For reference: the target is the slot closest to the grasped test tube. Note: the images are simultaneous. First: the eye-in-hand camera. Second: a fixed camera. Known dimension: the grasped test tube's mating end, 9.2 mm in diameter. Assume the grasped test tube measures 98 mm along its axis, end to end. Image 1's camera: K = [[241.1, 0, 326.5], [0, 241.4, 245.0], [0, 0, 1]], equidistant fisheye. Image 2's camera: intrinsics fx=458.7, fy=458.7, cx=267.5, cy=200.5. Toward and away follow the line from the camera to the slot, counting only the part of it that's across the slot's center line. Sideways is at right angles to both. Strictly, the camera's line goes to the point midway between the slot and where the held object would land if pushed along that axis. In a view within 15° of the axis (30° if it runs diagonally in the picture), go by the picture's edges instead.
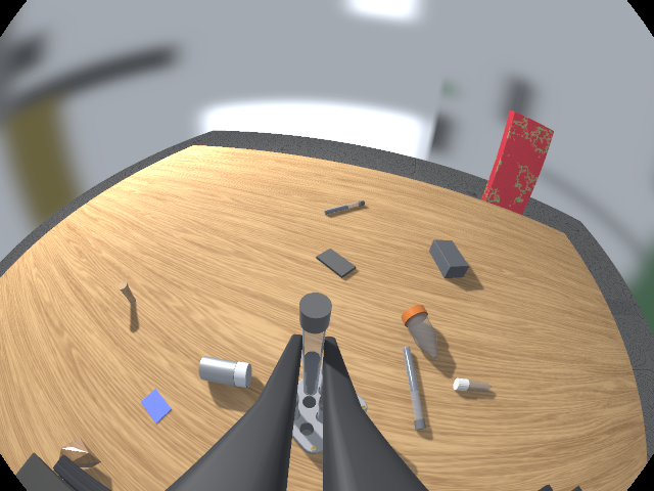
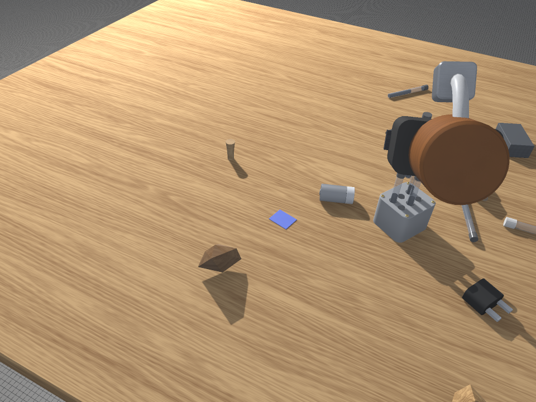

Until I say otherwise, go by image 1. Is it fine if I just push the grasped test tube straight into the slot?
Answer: Yes. It's lined up and straight, so push it straight in.
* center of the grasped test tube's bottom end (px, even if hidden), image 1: (310, 389)
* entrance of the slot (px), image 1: (309, 402)
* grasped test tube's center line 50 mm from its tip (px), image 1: (312, 361)
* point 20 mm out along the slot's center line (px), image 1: (309, 395)
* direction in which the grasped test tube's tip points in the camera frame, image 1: [-0.07, 0.78, 0.62]
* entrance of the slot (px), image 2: (401, 196)
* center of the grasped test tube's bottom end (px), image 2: (407, 176)
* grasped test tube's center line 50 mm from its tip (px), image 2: (417, 146)
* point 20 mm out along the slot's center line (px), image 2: (404, 185)
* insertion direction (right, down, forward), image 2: [-0.04, 0.73, 0.68]
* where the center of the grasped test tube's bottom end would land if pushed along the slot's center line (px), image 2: (401, 196)
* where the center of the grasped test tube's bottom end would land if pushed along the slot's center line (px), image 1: (309, 402)
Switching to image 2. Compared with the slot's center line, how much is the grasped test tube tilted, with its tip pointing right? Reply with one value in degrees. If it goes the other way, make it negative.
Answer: 0
